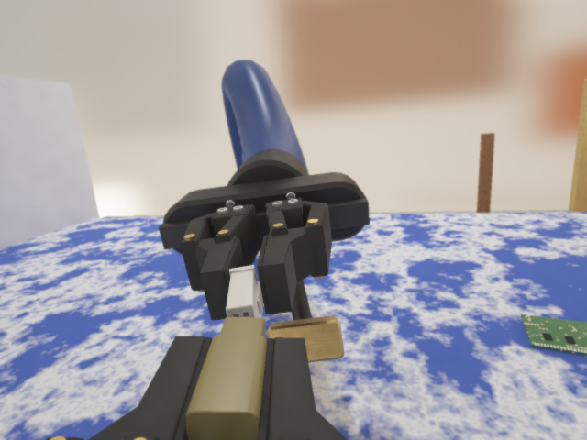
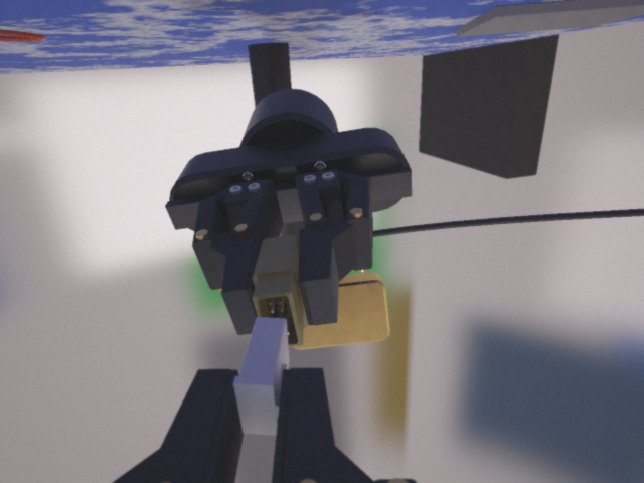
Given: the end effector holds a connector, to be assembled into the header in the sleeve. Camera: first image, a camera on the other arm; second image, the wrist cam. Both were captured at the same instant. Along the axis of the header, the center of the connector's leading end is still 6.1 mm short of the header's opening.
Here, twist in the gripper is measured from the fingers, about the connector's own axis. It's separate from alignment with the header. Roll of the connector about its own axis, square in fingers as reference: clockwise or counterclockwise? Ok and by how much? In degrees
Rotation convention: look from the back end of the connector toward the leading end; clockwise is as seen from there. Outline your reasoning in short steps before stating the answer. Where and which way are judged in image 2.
Across its leading end, its midline runs from (258, 339) to (288, 340)
Square in the fingers, that would run from (258, 339) to (288, 340)
So it's rolled about 0°
Answer: 0°
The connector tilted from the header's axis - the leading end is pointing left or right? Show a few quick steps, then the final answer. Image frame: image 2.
Leading end at (273, 340)
20 mm back along its center line: (259, 401)
If it were straight, that would be at (265, 397)
The difference has a component of 5.7 px left
At about 4.14 px/mm, that's 5.7 / 4.14 = 1.4 mm
Its back end leans asin(1.4 / 20) = 4° that way, so its leading end points right
Answer: Right
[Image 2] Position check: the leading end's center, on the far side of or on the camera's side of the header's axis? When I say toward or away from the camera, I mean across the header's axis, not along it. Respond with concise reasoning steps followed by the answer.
Image 2: leading end at (273, 340), header at (278, 322)
Image 1: leading end at (244, 330), header at (246, 346)
Let g be the gap along the axis, d the offset away from image 2's camera, and s the offset to the right in image 2
s ≈ -0.8 mm
In image 2 it looks 5.1 mm out along the axis: 0.64 g + 0.77 d = 5.1
In image 1 it looks -1.5 mm across the axis (right is positive): -0.48 d + 0.88 s = -1.5
Solving: g = 6.0 mm, d = 1.7 mm
Answer: Far side
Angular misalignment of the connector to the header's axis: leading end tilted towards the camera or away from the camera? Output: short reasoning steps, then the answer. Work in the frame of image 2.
If it were straight, the connector would be seen about 42° from end-on
It's seen about 48° from end-on
Its back end leans 48 - 42 = 6° away from the camera, so its leading end points towards the camera
Answer: Towards
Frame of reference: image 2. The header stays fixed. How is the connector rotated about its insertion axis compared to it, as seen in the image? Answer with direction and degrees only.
clockwise 8 degrees
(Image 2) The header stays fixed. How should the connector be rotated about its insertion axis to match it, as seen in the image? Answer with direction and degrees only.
counterclockwise 8 degrees
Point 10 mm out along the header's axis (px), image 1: (250, 326)
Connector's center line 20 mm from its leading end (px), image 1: (246, 292)
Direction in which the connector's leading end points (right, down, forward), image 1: [0.09, 0.40, -0.91]
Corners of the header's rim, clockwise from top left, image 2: (256, 299), (287, 295), (298, 343), (270, 347)
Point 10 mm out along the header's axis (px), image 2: (275, 345)
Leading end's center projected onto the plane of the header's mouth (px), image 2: (275, 326)
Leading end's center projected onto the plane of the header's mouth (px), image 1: (241, 342)
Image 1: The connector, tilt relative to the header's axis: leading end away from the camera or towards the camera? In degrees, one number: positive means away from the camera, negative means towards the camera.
3
